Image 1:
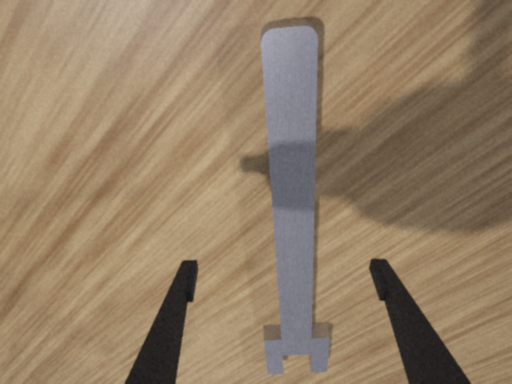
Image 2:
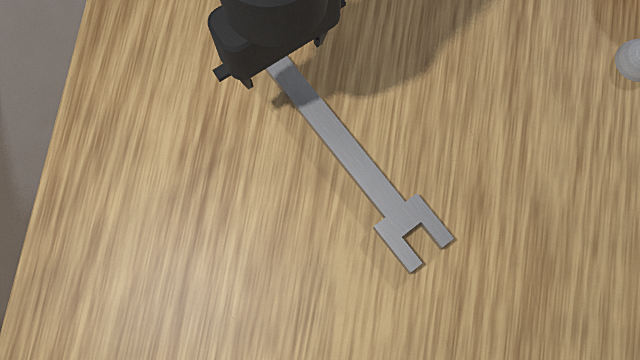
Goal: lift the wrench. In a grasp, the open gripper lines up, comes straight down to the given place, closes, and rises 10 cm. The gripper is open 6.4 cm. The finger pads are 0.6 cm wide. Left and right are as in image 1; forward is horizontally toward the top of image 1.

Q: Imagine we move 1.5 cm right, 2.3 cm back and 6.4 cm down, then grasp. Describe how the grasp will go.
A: It swings in the fingers, since they grip too far from its center of mass.

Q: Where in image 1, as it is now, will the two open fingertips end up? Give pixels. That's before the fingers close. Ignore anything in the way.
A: (243, 204) and (358, 203)

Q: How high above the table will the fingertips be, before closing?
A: 0.9 cm
